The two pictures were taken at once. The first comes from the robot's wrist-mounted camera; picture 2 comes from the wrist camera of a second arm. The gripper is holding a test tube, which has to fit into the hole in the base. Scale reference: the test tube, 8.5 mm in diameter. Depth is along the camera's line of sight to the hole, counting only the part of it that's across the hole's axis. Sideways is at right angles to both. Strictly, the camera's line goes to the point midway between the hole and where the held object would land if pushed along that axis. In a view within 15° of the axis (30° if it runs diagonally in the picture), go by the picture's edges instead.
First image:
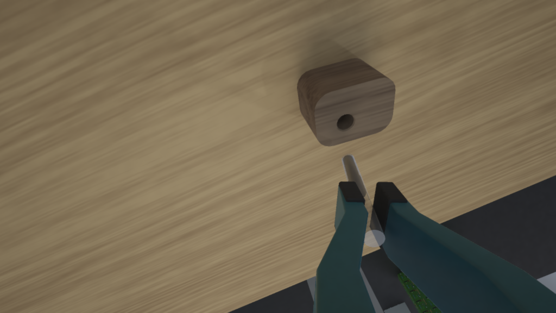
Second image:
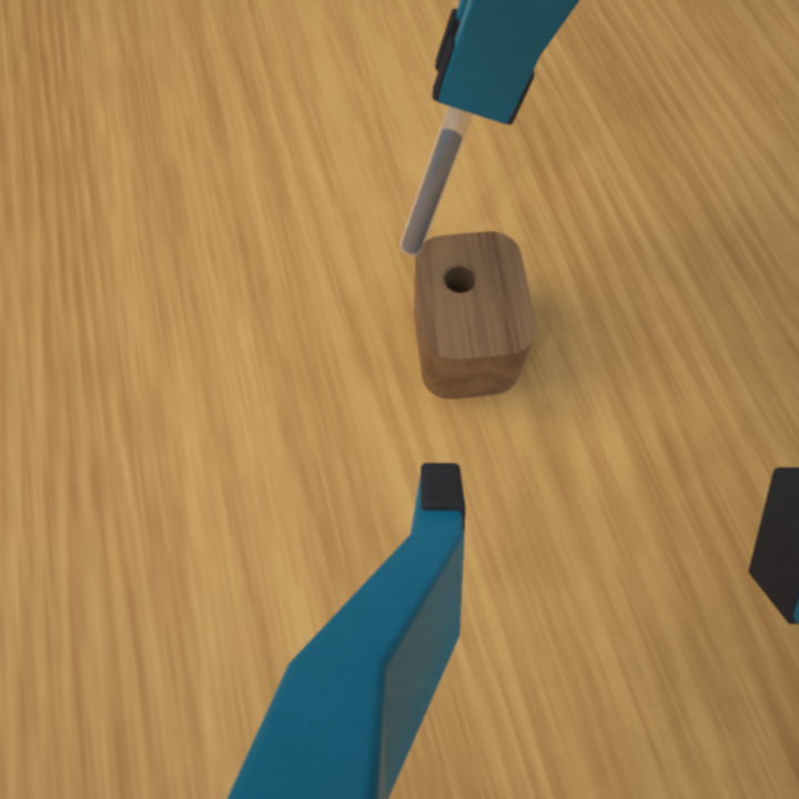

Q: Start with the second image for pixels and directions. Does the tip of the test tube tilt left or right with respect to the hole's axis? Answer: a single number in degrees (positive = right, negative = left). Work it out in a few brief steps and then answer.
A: Tip at [409, 249]
50 mm back along its center line: [455, 124]
If it were straight, that would be at [410, 150]
The difference has a component of 42.3 px right
At about 3.23 px/mm, that's 42.3 / 3.23 = 13.1 mm
Its tail end leans asin(13.1 / 50) = 15° that way, so its tip points left
Answer: -15
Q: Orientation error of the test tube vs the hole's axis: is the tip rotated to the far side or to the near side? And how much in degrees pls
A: 20° to the near side
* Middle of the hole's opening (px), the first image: [345, 122]
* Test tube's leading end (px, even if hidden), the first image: [347, 159]
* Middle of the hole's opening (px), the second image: [460, 278]
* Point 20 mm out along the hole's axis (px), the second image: [464, 248]
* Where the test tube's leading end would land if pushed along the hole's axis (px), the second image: [409, 271]
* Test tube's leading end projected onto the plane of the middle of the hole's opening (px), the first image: [339, 147]
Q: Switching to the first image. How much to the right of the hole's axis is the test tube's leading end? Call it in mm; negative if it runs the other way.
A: -13.7
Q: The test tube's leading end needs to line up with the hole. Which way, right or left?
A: Right
